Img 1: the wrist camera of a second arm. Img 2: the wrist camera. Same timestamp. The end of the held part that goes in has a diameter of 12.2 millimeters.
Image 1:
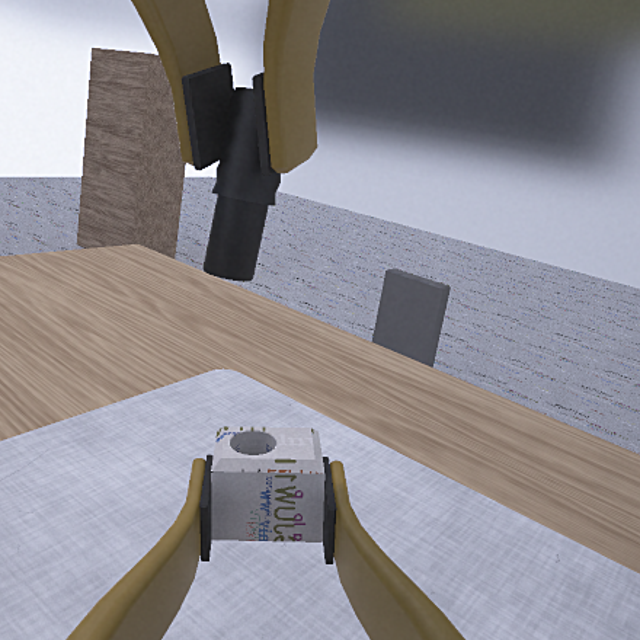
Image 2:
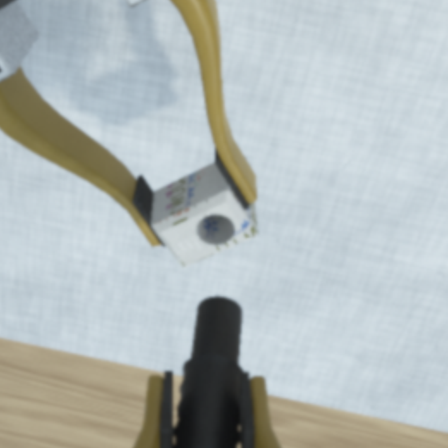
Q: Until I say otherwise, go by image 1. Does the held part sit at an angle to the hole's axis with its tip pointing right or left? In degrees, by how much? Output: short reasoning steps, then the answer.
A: Tip at (227, 275)
30 mm back along its center line: (253, 149)
If it were straight, that would be at (227, 146)
The difference has a component of 26.7 px right
At about 4.4 px/mm, that's 26.7 / 4.4 = 6.1 mm
Its back end leans asin(6.1 / 30) = 12° that way, so its tip points left
Answer: 12° left
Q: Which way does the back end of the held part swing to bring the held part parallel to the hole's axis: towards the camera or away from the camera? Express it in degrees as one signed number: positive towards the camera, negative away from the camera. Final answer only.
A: 7
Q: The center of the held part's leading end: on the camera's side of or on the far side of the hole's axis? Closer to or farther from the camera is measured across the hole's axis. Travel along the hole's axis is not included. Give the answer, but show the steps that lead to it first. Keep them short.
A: Image 1: tip at (227, 275), hole at (253, 441)
Image 2: tip at (220, 309), hole at (215, 230)
Let g be the gap along the axis, d the offset away from image 1's camera, and s the offset to the right in image 1
s ≈ -6.4 mm
In image 1 it looks 37.6 mm out along the axis: 0.86 g + 0.51 d + 0.01 s = 37.6
In image 2 it looks 0.7 mm across the axis (right is positive): 0.5 d - 0.86 s = 0.7
Solving: g = 49.5 mm, d = -9.6 mm
Answer: Camera's side
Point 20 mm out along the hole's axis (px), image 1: (253, 373)
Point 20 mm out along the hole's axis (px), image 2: (216, 270)
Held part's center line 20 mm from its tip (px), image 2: (212, 378)
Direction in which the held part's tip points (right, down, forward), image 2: [0.12, -0.67, 0.73]
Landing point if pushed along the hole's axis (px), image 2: (217, 200)
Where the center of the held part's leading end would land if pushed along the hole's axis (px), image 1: (228, 462)
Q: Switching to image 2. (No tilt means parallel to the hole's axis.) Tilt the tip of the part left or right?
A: Left
